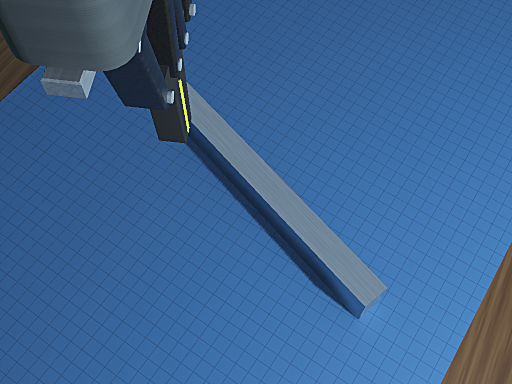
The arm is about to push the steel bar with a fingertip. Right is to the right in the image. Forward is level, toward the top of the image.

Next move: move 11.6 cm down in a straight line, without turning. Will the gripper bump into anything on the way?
No
